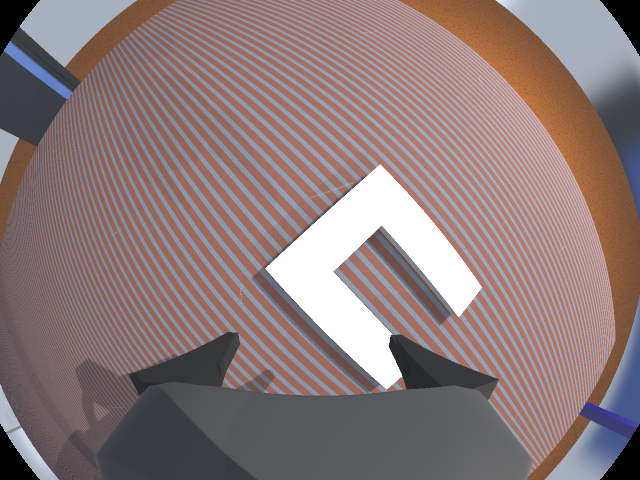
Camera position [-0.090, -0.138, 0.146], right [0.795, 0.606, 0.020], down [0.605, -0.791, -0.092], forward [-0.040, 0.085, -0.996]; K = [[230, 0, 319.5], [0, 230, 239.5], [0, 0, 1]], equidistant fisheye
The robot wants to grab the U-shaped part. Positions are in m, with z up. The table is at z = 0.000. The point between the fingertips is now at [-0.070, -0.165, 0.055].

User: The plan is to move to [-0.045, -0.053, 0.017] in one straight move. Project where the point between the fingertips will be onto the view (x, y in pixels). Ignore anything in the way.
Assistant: [448, 198]

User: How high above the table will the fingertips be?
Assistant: 0.017 m

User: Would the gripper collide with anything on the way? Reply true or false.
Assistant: false

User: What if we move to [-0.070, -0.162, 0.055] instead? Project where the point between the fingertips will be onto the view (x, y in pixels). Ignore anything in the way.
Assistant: [319, 337]
